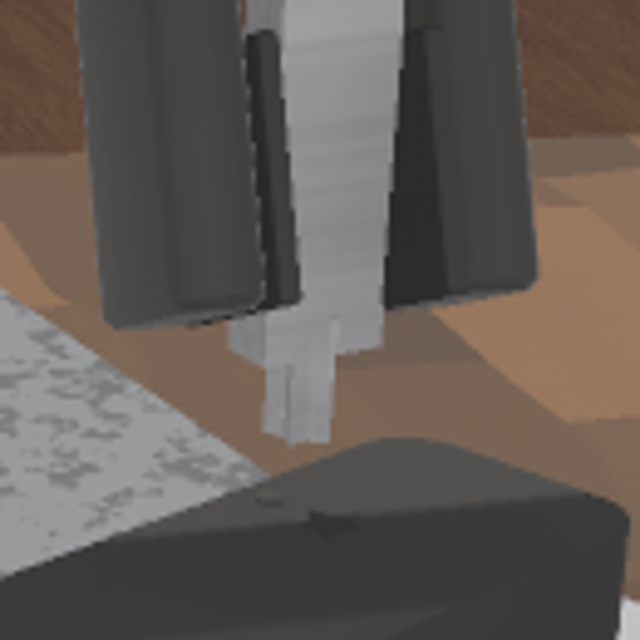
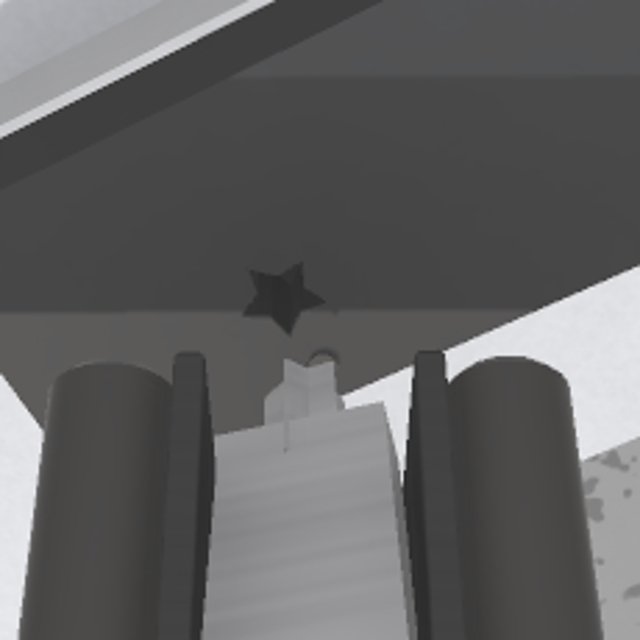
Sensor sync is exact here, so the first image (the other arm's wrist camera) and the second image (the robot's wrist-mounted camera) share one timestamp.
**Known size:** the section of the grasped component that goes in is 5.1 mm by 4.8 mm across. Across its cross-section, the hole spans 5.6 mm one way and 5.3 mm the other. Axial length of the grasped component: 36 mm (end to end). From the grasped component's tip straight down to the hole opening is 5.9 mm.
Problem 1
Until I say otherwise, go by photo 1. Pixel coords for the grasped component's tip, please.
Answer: (299, 434)

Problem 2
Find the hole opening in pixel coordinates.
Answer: (330, 523)

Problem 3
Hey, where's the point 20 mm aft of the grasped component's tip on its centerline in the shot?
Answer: (315, 169)

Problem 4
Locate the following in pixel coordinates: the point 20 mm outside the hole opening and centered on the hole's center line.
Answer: (349, 260)

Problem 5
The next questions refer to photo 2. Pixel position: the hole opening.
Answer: (281, 298)

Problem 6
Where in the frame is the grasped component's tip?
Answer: (305, 386)

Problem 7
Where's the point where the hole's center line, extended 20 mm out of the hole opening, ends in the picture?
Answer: (276, 486)

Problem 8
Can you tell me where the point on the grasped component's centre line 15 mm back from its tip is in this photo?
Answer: (309, 540)

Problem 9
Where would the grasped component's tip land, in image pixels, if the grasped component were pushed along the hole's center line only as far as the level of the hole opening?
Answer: (305, 337)

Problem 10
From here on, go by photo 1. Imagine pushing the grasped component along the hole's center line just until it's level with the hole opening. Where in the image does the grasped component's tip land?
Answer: (294, 510)

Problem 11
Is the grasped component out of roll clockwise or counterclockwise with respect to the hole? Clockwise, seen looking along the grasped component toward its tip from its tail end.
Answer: Clockwise

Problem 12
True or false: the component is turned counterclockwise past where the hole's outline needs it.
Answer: False

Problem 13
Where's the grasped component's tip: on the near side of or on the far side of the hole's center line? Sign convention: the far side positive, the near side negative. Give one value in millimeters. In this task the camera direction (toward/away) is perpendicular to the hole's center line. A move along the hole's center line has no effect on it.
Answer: 2

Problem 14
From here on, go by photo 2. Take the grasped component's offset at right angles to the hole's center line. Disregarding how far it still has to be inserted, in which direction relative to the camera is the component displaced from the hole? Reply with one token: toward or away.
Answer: away

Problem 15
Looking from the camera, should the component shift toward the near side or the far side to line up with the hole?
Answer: Near side
